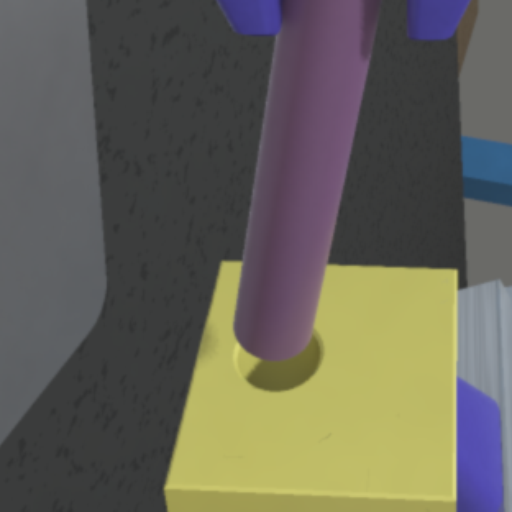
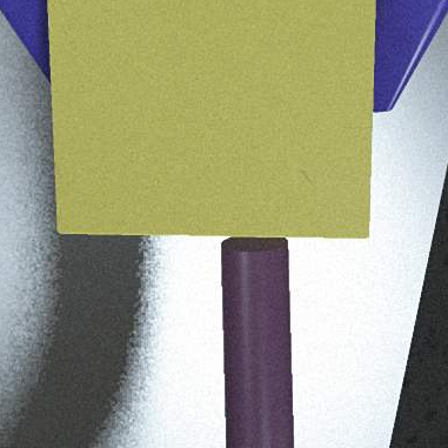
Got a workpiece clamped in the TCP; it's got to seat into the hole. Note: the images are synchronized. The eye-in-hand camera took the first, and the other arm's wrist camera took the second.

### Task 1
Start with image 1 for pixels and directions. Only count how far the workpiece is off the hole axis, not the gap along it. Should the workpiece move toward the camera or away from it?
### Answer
away

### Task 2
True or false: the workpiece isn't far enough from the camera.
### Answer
True

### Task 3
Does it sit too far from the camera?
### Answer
No.

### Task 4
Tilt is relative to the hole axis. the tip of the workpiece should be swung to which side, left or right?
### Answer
right

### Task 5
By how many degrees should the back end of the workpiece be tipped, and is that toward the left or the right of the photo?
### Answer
10°, toward the left.

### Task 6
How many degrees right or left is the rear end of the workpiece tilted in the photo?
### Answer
10° right.

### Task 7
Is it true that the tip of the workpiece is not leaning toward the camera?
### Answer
Yes

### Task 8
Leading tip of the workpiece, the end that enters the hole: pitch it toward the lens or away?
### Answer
Toward the lens

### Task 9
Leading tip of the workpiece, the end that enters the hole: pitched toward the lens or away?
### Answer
Away
